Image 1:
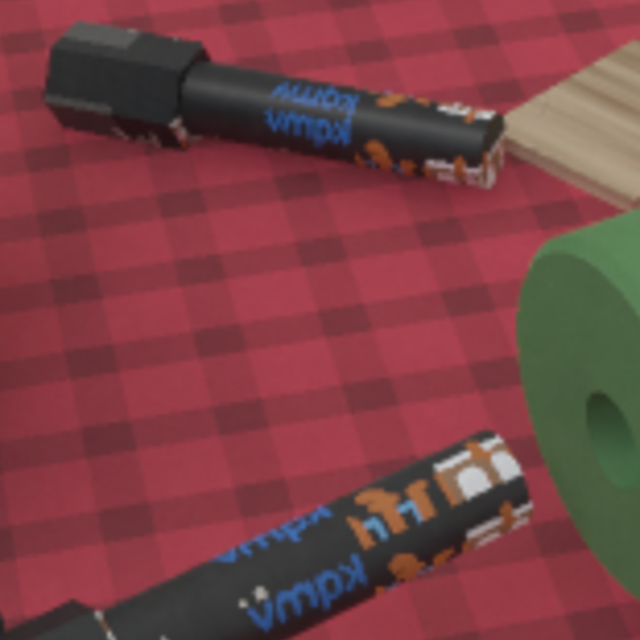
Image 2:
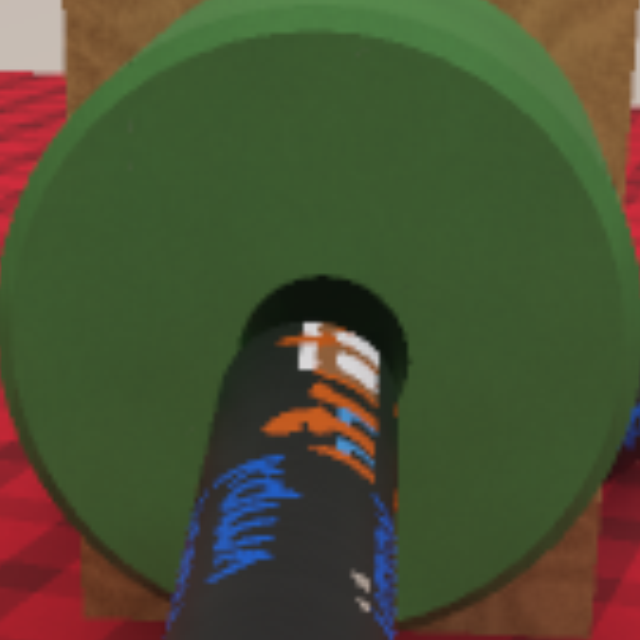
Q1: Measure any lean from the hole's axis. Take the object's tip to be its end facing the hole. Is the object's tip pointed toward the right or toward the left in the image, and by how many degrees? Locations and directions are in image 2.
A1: Toward the left, 3°
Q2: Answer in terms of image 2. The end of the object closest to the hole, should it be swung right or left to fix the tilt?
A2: It should be swung right.
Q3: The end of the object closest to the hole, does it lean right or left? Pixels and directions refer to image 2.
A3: It leans left.
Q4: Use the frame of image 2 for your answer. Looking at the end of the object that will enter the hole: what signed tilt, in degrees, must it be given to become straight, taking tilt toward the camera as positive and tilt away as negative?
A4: -5°
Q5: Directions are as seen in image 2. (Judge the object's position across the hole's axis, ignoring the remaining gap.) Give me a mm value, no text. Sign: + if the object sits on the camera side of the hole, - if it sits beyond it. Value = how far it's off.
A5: 0.8
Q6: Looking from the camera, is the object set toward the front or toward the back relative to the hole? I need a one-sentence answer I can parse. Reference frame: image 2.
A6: It is set toward the front.
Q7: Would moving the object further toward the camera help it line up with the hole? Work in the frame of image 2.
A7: No
